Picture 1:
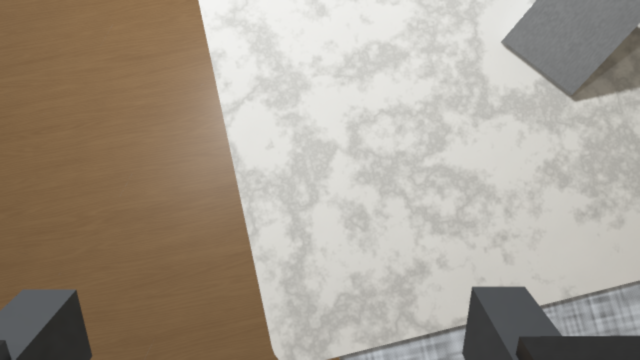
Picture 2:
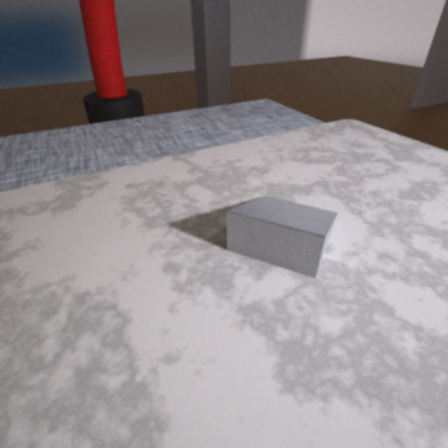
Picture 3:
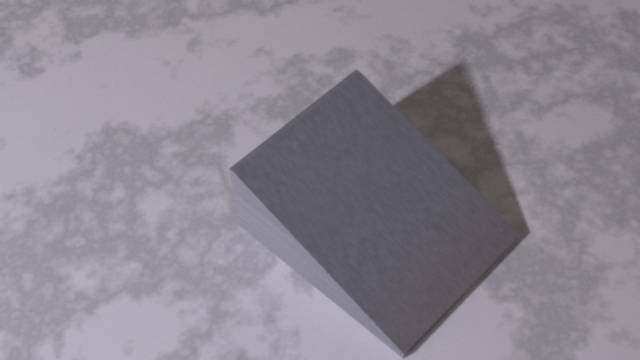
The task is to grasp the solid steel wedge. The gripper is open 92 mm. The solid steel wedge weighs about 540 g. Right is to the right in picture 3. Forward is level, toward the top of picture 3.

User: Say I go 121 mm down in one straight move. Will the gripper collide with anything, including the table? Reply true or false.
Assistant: false
